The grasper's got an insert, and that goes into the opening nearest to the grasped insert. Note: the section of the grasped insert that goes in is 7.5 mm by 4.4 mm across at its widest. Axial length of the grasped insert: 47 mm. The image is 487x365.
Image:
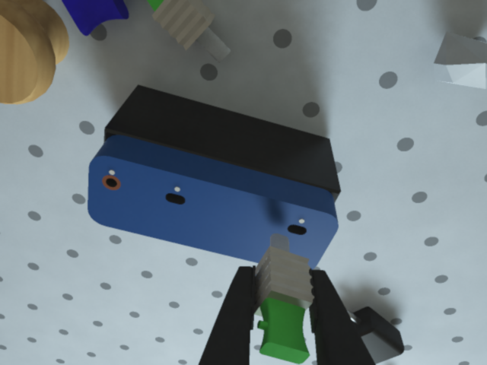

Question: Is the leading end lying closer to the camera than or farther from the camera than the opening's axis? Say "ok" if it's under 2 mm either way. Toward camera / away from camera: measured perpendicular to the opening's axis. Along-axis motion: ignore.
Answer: ok

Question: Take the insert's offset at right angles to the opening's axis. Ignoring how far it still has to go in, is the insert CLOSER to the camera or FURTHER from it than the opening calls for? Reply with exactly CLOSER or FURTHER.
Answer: FURTHER
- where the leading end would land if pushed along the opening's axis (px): [279, 232]
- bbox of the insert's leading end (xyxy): [270, 233, 288, 243]
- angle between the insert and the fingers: 0°
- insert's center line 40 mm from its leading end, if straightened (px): [279, 331]
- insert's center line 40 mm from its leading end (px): [283, 330]

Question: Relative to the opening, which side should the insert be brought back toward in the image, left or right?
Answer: Right

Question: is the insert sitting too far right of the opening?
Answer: no

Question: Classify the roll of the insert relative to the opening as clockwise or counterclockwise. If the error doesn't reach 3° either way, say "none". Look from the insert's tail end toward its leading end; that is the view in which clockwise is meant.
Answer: clockwise
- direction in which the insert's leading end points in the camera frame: [0.05, -0.58, 0.81]
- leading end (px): [279, 238]
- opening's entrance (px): [297, 229]

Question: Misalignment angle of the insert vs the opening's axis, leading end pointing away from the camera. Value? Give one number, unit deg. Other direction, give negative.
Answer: 1

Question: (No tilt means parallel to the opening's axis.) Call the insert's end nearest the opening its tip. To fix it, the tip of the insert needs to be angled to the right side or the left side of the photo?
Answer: It needs to be angled to the right side.

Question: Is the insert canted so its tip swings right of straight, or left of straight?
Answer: Left

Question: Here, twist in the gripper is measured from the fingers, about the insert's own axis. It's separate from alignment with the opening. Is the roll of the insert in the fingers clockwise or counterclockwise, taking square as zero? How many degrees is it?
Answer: clockwise, 21°
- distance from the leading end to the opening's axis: 0.0070 m
